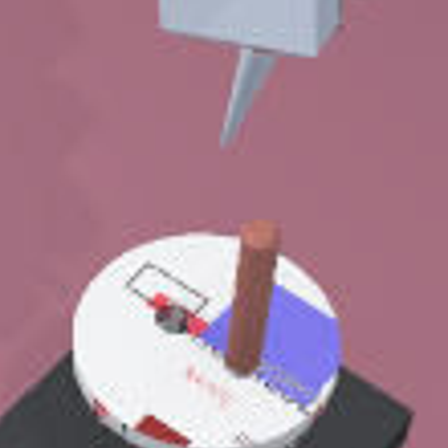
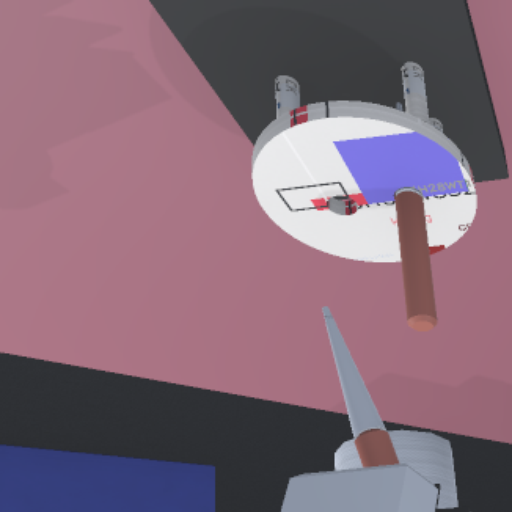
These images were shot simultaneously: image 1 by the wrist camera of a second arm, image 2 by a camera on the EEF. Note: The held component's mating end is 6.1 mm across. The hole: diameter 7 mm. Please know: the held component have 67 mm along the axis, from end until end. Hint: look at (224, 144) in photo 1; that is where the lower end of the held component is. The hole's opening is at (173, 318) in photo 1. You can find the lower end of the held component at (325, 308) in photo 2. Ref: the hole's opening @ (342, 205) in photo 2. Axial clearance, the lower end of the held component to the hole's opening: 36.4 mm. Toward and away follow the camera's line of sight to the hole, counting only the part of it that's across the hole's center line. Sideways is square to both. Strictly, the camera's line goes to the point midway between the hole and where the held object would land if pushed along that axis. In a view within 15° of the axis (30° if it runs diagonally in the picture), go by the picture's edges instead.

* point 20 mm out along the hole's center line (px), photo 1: (179, 248)
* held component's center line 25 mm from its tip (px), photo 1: (256, 60)
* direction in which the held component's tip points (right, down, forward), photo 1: [-0.15, 0.38, 0.91]
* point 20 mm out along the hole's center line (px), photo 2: (347, 274)
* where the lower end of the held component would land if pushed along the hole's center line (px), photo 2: (317, 170)
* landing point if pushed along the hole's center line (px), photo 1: (209, 278)
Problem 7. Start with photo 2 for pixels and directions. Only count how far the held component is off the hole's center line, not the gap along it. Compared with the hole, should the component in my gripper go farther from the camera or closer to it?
It should go farther from the camera.
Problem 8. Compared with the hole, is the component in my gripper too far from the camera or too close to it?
It's too close to the camera.
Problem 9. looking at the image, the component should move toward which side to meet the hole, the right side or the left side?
the right side
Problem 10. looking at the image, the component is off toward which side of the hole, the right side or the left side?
the left side
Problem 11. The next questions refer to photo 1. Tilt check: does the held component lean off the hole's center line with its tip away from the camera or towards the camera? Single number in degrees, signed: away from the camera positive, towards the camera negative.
+10
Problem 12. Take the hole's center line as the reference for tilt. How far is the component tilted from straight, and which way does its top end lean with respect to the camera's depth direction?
10 degrees, top end toward the camera
